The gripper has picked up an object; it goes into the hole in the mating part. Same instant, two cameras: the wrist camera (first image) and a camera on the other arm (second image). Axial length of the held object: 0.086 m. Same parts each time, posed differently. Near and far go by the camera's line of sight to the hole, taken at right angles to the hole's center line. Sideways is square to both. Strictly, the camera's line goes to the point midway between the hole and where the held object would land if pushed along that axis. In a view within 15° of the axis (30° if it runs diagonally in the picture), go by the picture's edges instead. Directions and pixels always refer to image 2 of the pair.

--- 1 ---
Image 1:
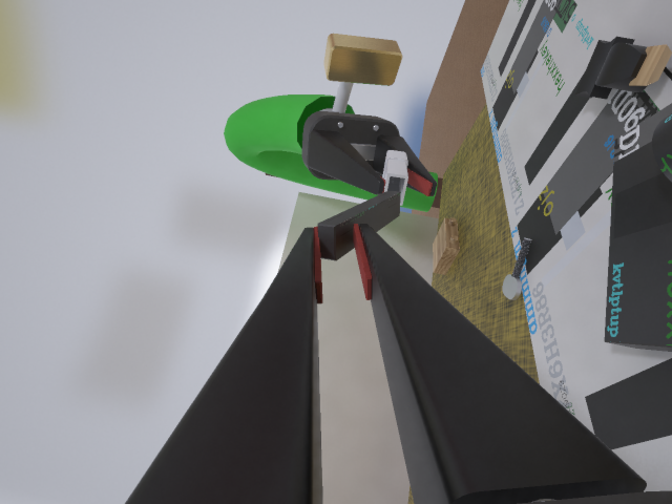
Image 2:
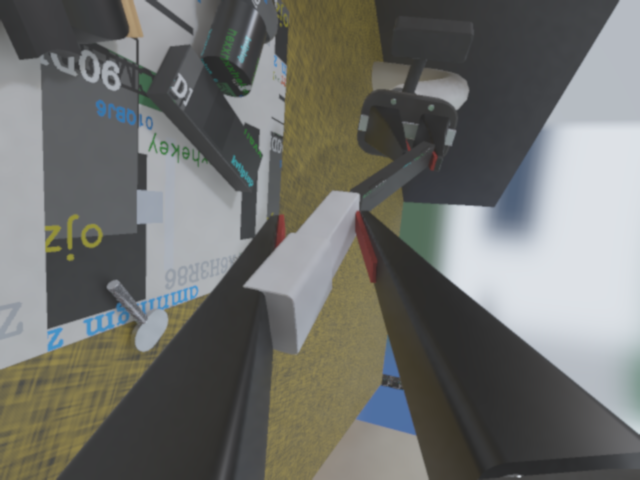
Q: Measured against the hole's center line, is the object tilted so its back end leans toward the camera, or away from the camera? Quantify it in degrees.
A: Toward, 13.0°

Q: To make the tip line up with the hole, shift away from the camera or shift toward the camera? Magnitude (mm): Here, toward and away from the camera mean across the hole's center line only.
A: Toward, 3.2 mm

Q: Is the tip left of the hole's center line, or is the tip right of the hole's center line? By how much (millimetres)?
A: Right, 1.9 mm

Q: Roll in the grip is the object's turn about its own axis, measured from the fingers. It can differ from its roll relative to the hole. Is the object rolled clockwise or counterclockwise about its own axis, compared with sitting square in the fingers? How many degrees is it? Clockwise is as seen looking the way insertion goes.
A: Clockwise, 3.3°

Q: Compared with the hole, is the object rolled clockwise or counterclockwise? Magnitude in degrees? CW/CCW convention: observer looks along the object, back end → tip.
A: Counterclockwise, 9.1°

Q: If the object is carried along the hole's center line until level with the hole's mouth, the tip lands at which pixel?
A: [345, 219]

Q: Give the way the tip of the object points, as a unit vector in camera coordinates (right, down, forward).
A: [-0.63, 0.47, -0.62]

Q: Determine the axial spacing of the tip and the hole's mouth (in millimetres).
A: 15.9 mm

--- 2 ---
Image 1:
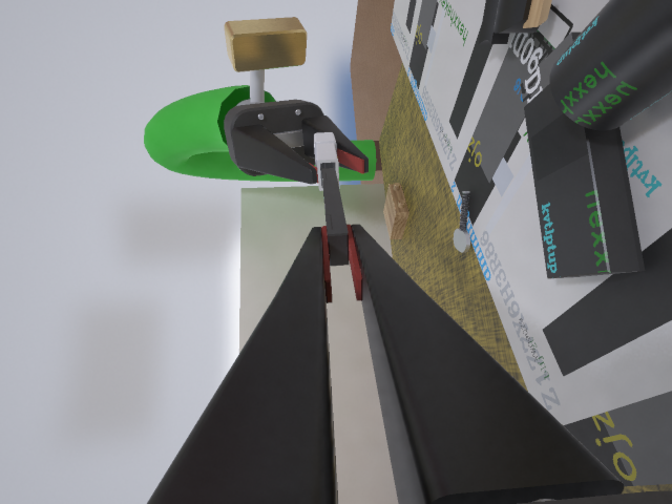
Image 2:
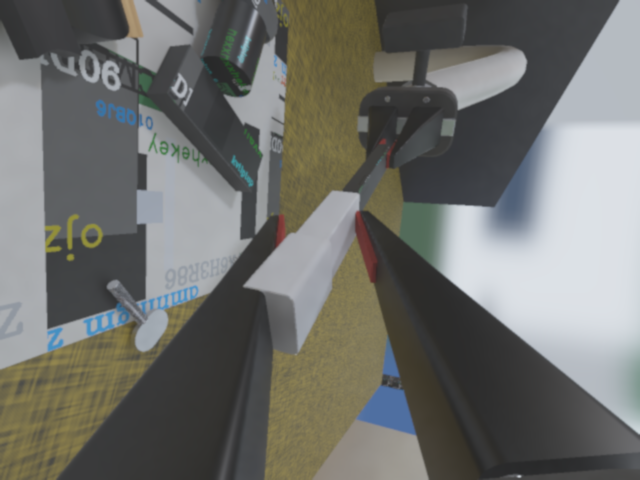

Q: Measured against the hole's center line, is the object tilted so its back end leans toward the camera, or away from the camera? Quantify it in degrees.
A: 0.0°

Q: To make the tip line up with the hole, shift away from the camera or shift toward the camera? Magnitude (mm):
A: 0.0 mm

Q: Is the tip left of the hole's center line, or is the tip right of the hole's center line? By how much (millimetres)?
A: 0.0 mm

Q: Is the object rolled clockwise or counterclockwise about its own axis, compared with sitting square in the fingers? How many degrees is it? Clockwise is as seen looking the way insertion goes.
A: 0.0°

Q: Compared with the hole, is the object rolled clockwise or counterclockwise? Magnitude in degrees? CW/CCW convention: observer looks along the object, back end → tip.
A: 0.0°

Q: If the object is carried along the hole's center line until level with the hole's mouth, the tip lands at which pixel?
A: [345, 211]

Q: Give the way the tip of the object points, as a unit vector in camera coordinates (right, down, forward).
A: [-0.34, 0.48, -0.80]

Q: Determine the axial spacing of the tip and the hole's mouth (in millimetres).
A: 8.6 mm

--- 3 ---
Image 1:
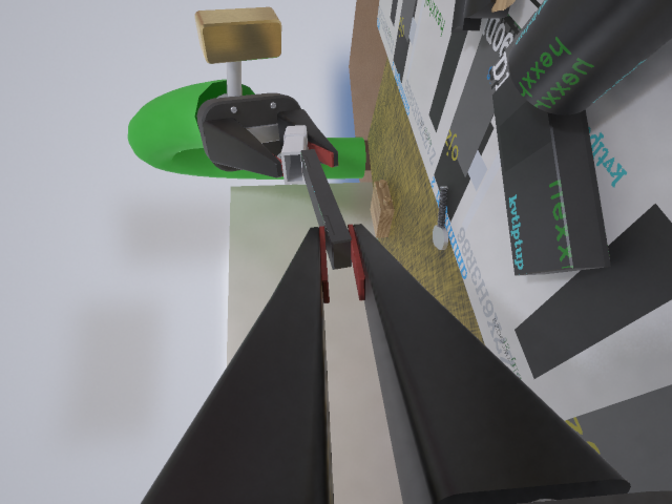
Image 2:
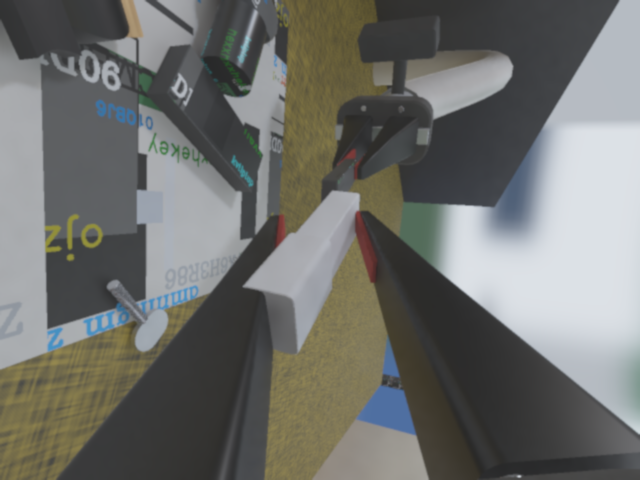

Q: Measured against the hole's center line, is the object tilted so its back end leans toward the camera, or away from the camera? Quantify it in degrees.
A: Away, 13.1°

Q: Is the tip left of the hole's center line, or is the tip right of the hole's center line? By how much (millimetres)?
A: Left, 10.4 mm

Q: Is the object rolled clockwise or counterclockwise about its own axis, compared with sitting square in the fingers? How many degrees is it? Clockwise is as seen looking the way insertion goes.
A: Clockwise, 0.8°

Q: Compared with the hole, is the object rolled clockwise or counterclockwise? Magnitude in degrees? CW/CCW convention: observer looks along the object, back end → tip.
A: 0.0°

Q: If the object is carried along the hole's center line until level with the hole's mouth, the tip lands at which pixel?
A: [325, 199]

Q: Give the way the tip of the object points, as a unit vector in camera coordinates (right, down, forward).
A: [-0.20, 0.34, -0.92]

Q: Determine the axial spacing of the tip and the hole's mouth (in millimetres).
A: 4.6 mm

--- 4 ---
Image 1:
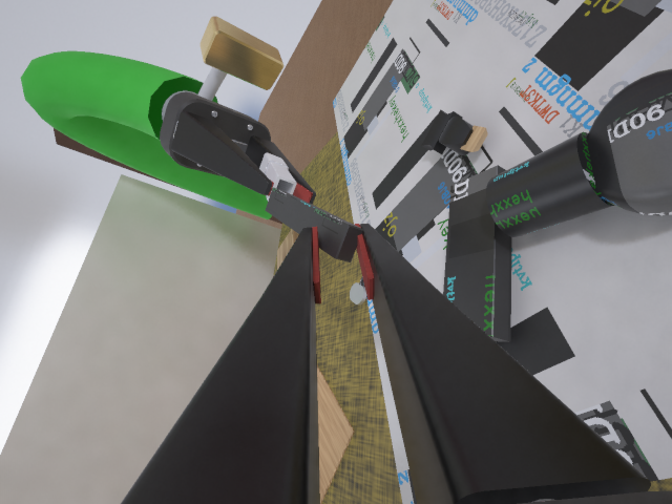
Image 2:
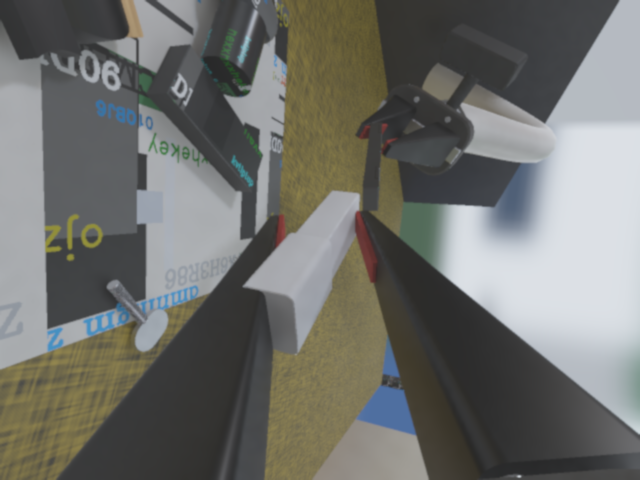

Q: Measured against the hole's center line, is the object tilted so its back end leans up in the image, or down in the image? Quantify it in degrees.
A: Up, 8.9°

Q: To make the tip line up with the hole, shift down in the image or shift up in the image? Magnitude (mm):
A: Up, 1.3 mm

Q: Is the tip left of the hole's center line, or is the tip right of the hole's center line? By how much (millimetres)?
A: Right, 7.4 mm

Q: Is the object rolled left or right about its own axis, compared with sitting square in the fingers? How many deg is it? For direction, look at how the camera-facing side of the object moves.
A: Left, 27.0°

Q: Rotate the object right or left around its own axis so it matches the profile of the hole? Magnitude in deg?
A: Right, 1.0°

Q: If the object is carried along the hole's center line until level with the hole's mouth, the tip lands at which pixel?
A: [360, 216]

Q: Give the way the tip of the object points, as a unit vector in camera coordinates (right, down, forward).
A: [-0.16, 0.63, -0.76]

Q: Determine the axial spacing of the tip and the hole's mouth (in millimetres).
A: 20.2 mm
